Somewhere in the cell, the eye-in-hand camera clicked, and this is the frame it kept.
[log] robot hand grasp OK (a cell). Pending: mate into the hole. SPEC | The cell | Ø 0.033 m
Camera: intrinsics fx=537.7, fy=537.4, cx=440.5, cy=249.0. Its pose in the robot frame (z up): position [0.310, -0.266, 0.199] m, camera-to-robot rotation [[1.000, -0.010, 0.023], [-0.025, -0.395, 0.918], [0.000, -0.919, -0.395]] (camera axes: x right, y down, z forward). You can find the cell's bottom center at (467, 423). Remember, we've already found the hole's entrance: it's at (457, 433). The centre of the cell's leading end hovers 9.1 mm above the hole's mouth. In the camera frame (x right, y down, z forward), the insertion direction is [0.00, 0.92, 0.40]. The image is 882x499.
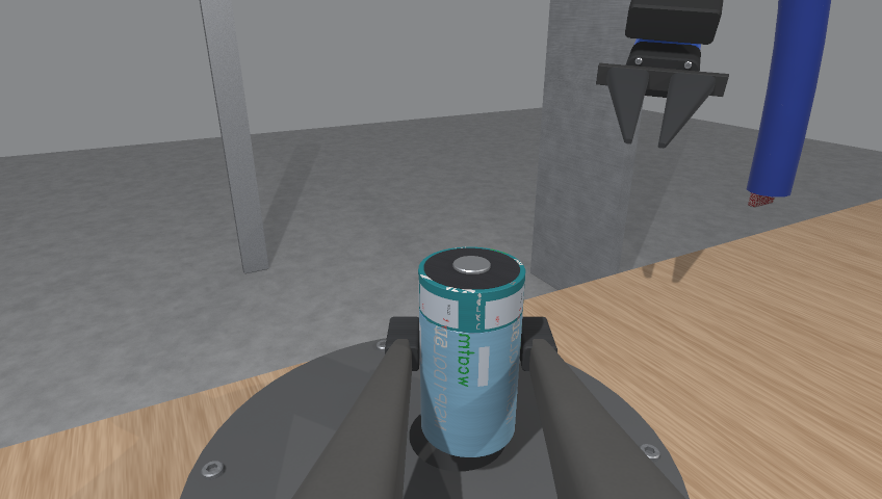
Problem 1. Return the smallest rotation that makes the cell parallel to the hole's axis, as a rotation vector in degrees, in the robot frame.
[0, 0, 0]

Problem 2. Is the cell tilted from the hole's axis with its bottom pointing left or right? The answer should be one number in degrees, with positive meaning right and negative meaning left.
0.0

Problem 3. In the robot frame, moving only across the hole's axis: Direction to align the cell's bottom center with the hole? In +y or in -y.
+y

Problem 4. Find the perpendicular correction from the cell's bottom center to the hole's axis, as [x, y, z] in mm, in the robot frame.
[-3.2, 4.8, 0.0]

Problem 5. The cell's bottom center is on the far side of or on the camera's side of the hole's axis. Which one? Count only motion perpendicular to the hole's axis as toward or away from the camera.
camera's side

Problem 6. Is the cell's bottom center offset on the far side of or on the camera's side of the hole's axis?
camera's side

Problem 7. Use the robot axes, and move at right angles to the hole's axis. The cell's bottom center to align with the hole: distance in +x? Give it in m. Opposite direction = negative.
-0.003

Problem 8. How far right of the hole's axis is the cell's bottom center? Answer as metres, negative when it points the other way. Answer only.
0.004

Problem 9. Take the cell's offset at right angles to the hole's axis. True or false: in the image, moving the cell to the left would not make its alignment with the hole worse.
True

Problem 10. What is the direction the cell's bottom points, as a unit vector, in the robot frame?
[0.00, 0.00, -1.00]
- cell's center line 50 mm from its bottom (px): (470, 298)
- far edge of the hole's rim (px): (458, 402)
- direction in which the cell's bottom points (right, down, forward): [0.00, 0.92, 0.40]
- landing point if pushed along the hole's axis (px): (467, 443)
